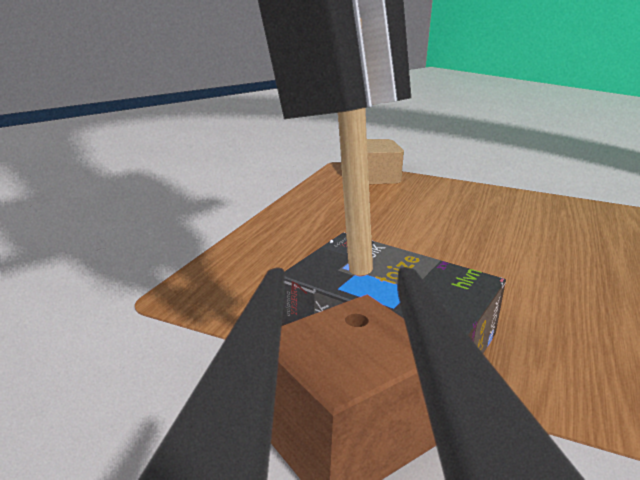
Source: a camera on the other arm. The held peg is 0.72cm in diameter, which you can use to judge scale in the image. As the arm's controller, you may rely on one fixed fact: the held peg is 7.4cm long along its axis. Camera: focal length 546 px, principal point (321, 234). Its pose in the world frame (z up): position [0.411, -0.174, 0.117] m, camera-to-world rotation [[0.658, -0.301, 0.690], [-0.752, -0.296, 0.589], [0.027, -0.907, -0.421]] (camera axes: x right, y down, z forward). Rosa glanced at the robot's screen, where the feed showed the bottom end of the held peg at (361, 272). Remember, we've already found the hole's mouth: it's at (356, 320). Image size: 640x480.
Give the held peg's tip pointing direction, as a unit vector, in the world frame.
[0.14, -0.03, -0.99]

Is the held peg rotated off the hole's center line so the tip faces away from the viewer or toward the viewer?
away

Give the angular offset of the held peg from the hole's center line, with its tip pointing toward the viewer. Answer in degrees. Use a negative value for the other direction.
-6

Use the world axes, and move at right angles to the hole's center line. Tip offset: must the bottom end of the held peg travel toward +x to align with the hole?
yes

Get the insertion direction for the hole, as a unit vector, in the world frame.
[0.00, 0.00, -1.00]

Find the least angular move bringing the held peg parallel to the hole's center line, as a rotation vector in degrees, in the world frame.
[2, 8, 0]

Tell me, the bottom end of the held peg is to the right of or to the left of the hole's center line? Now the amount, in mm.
right, 0.3 mm

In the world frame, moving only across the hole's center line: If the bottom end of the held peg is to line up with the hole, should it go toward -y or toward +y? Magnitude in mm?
+y, 3.4 mm

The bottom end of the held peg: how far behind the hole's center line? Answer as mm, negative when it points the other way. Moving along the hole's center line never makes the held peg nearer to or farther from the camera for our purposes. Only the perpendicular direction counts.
-5.4

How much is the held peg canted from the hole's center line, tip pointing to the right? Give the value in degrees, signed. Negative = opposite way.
6

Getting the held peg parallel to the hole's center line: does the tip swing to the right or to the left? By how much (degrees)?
left, 6°

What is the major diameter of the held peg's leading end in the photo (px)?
15 px

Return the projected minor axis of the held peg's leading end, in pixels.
9 px

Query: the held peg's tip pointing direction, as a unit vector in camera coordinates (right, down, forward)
[0.09, 0.86, 0.50]

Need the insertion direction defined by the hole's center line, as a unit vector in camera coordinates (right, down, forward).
[-0.03, 0.91, 0.42]

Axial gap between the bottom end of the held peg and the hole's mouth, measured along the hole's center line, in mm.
21.1 mm

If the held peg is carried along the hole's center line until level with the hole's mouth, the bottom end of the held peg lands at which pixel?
(357, 329)
